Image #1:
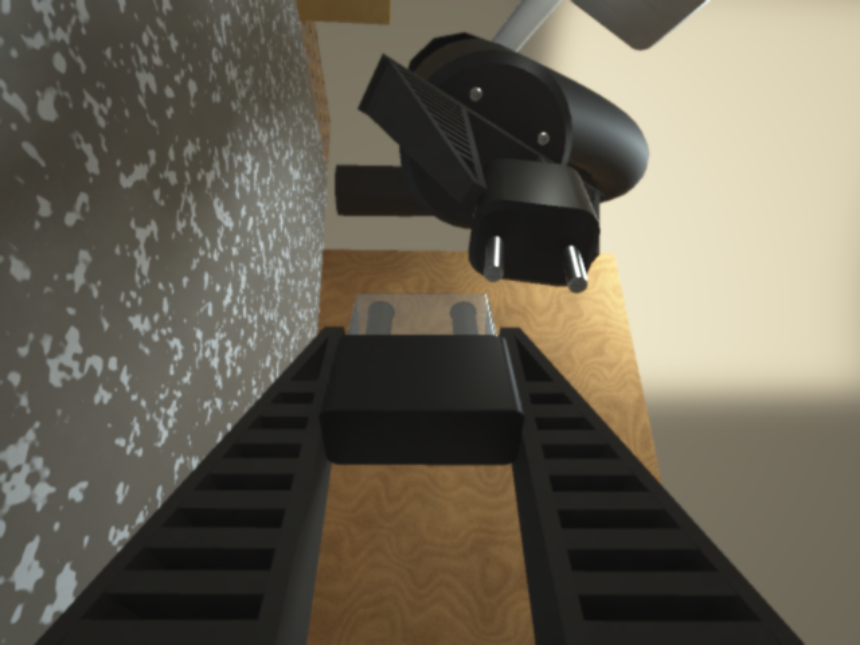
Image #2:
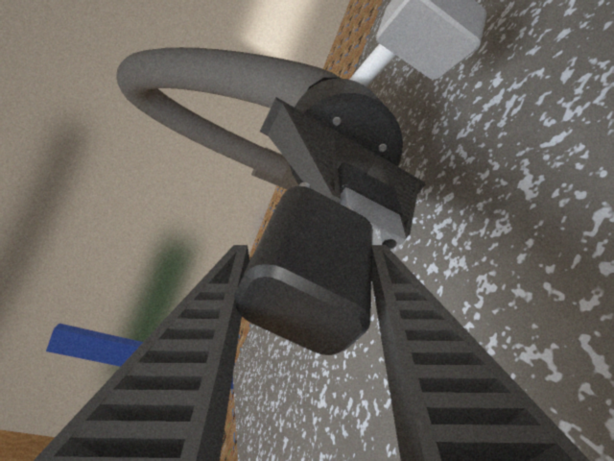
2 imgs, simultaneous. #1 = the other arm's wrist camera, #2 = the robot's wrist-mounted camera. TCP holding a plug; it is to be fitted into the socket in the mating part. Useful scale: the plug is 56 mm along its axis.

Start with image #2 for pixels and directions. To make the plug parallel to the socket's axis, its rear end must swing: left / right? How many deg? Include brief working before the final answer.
Leading end at [327, 198]
50 mm back along its center line: [303, 299]
If it were straight, that would be at [327, 310]
The difference has a component of 22.4 px left
At about 3.89 px/mm, that's 22.4 / 3.89 = 5.8 mm
Its rear end leans asin(5.8 / 50) = 7° that way, so its leading end points right
Answer: 7 deg right
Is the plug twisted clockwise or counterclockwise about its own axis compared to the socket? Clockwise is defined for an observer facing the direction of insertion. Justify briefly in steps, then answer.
Across its leading end, its midline runs from [300, 184] to [354, 212]
Matched to the socket, that would run from [301, 182] to [353, 214]
So it's rolled about 4° counterclockwise
Answer: counterclockwise
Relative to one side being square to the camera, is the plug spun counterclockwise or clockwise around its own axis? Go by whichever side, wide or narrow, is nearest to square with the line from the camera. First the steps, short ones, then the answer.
Across its leading end, its midline runs from [300, 184] to [354, 212]
Square to the camera, that would run from [297, 191] to [358, 205]
So it's rolled about 16° clockwise
Answer: clockwise
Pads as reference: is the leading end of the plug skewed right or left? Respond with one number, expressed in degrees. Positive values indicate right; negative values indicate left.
10
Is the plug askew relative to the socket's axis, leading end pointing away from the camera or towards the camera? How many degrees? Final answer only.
5 deg away
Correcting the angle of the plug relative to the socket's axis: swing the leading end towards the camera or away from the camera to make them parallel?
towards
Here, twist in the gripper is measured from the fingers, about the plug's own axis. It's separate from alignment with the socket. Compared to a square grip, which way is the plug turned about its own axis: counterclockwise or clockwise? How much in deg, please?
27 deg clockwise
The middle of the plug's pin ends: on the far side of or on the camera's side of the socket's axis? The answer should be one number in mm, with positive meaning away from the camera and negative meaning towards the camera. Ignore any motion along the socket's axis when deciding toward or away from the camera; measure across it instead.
-21.7
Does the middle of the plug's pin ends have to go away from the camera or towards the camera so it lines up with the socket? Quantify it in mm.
21.7 mm away
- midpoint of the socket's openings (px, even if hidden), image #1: [422, 312]
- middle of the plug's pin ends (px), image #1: [535, 280]
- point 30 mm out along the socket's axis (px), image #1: [422, 253]
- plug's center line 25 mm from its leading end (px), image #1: [530, 234]
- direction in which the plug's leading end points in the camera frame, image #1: [-0.15, 0.57, -0.81]
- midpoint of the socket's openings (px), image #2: [370, 235]
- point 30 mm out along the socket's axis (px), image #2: [379, 293]
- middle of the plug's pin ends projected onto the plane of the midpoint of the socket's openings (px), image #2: [327, 195]
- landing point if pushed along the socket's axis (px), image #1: [537, 284]
